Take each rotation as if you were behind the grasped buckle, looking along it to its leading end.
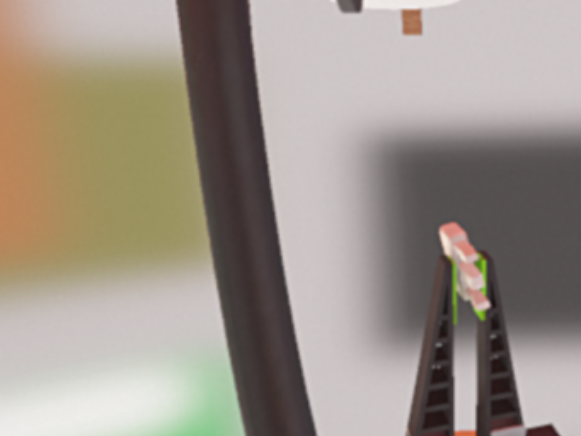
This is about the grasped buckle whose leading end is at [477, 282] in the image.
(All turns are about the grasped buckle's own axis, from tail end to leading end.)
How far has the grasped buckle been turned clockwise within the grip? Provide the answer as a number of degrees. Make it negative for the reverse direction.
13
